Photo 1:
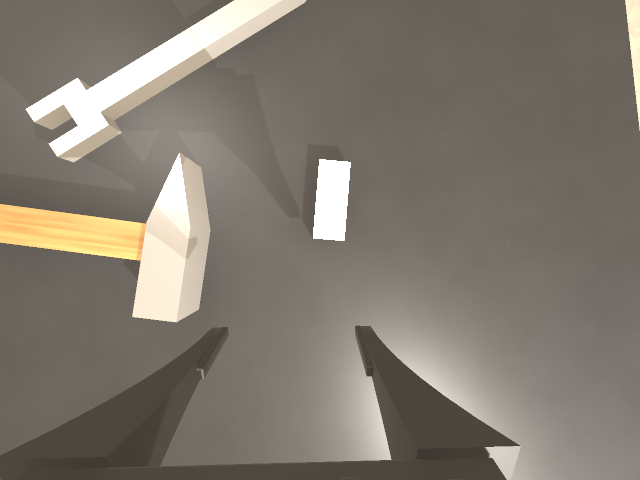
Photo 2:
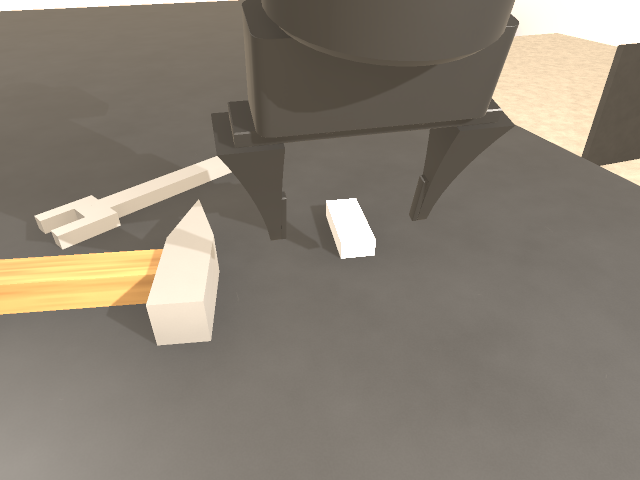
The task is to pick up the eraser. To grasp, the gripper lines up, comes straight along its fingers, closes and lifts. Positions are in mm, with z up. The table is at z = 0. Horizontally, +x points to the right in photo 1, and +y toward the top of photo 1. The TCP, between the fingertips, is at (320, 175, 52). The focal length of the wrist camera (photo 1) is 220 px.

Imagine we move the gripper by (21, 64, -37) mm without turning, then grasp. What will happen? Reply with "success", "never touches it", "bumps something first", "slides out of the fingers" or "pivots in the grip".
never touches it

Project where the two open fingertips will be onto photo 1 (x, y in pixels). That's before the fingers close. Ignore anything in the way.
(284, 208) and (376, 208)

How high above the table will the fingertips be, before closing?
15 mm

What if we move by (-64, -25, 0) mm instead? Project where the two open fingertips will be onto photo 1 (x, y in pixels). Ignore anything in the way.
(88, 386) and (219, 383)
